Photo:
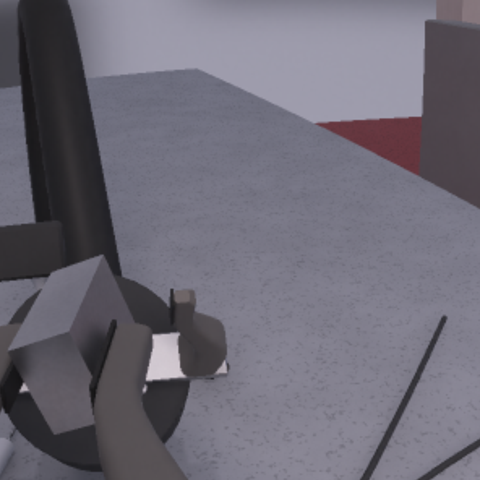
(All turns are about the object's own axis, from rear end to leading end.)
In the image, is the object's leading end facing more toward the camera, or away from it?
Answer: Away

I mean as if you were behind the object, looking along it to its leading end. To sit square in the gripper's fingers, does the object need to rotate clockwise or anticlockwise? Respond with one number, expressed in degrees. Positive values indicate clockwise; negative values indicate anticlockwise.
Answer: 19

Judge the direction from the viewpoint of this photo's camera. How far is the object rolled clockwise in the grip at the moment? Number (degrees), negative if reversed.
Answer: -19

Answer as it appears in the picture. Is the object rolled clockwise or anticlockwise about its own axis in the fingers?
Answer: Anticlockwise
